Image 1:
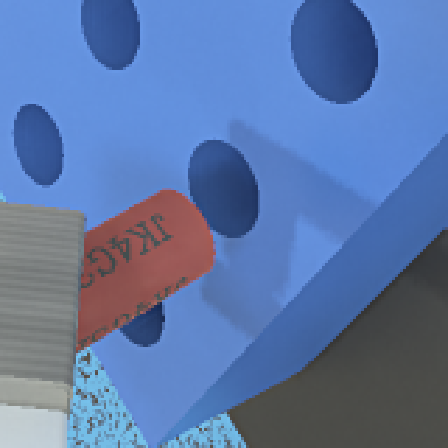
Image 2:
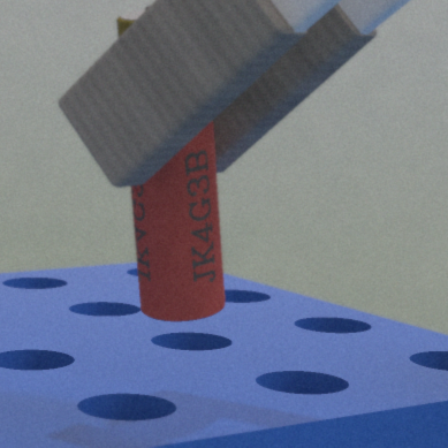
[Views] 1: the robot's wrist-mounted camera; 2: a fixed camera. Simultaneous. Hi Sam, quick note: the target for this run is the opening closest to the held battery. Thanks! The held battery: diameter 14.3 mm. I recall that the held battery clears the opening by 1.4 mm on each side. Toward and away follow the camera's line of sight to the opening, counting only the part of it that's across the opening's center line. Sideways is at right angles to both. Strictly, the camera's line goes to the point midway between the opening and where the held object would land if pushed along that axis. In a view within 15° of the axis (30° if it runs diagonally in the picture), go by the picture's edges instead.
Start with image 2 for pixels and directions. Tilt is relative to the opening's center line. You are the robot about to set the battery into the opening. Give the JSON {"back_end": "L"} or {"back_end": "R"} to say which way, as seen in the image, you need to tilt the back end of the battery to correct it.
{"back_end": "R"}

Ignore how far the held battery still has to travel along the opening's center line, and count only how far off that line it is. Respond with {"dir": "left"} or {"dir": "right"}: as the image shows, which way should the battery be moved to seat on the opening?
{"dir": "left"}

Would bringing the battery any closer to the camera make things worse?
Yes

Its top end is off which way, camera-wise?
Toward the camera.

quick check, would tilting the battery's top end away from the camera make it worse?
no
